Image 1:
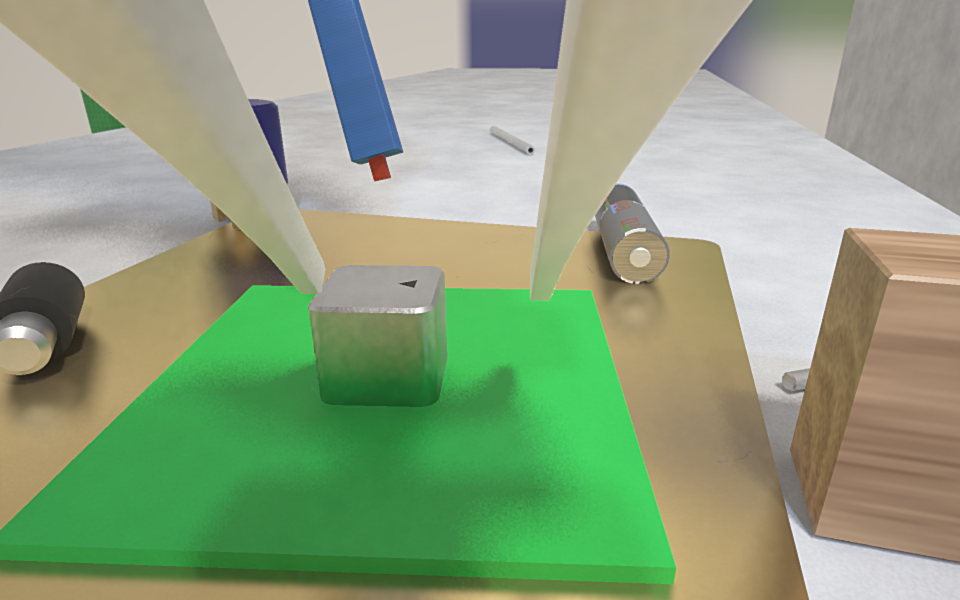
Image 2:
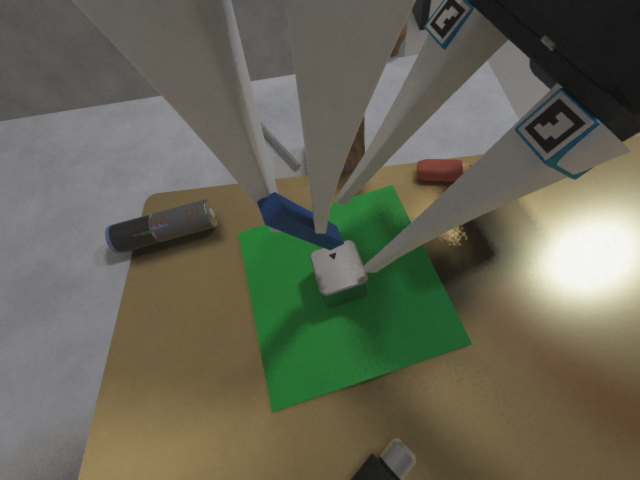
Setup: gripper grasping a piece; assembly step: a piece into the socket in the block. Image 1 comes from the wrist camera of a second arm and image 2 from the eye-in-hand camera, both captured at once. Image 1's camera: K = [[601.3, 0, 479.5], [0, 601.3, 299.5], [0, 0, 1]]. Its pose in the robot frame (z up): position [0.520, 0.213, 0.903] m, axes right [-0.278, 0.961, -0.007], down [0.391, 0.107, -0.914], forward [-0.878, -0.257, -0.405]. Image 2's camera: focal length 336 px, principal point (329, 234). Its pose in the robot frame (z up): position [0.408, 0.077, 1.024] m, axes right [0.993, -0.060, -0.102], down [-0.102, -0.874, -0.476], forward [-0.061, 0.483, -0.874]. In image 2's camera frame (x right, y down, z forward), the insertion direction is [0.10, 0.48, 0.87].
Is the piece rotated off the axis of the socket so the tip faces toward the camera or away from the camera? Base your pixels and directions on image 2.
Away
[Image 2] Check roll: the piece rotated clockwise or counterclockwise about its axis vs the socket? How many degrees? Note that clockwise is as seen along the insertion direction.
Hard to tell from this view: probably between 10.0 degrees clockwise and 20.0 degrees counterclockwise. A closer look or another angle would help.
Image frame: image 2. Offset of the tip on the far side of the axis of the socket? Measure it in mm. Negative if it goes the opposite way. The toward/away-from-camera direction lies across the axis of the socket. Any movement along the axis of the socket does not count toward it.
-3.4
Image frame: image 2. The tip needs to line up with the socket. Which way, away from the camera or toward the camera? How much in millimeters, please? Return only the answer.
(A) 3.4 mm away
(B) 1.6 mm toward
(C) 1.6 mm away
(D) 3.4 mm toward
A
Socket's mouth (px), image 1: (409, 283)
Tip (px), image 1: (384, 178)
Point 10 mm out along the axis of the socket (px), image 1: (407, 244)
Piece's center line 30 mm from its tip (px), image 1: (345, 40)
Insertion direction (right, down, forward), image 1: [0.01, 0.91, 0.40]
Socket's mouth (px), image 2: (332, 255)
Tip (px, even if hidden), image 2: (335, 239)
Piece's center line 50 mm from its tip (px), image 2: (299, 222)
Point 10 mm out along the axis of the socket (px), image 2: (331, 248)
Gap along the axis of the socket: 25.9 mm
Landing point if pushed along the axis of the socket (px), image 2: (339, 259)
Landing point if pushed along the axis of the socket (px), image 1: (392, 288)
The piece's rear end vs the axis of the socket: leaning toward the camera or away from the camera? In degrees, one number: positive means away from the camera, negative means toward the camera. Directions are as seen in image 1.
+19.2
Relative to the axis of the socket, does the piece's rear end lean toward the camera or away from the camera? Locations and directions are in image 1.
Away
